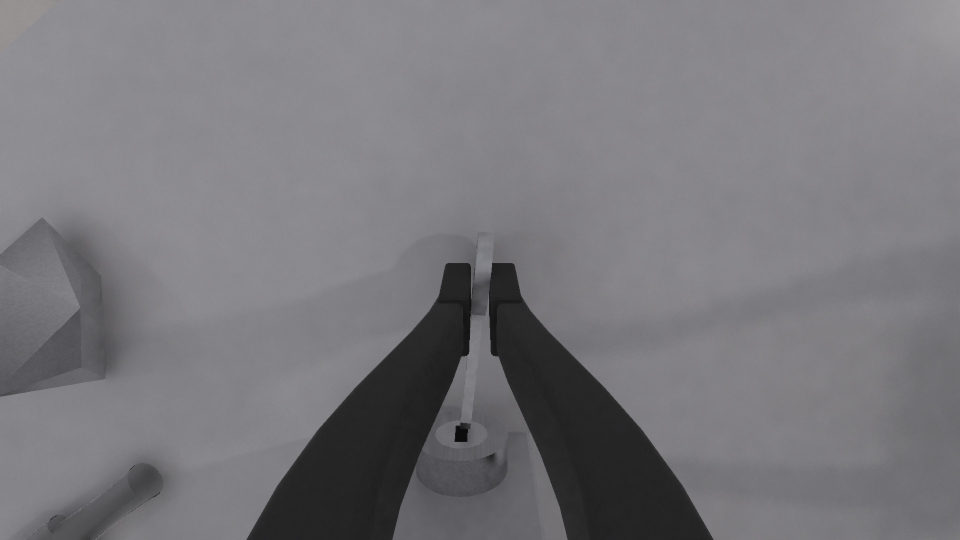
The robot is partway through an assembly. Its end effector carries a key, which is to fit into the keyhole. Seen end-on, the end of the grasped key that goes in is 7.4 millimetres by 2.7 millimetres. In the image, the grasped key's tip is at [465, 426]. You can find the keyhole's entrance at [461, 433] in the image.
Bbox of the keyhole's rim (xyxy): [454, 425, 468, 442]
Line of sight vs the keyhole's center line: 58.8°
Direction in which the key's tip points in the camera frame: [-0.10, 0.97, 0.22]
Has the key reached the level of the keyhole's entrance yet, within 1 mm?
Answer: Yes
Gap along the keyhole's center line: 0.3 mm
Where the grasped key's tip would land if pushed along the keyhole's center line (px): [465, 427]
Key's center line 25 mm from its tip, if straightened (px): [464, 337]
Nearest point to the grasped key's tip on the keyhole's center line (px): [461, 432]
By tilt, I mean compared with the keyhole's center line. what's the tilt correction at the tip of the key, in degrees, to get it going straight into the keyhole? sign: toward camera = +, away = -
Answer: -2.1°
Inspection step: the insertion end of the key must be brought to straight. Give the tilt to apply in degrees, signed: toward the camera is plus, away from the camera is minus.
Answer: -2.1°
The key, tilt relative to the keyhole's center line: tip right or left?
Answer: Left
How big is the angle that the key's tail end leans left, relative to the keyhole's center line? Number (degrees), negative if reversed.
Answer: -6.1
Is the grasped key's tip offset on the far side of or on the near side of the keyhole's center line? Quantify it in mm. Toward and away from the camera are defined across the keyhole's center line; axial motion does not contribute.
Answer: 2.9 mm to the far side
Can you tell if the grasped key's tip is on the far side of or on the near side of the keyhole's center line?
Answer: Far side
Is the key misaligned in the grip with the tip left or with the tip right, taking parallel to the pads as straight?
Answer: Left
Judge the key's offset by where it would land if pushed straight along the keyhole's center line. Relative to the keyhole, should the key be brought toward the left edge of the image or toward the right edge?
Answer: It should be brought toward the left edge.
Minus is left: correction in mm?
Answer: -1.0 mm
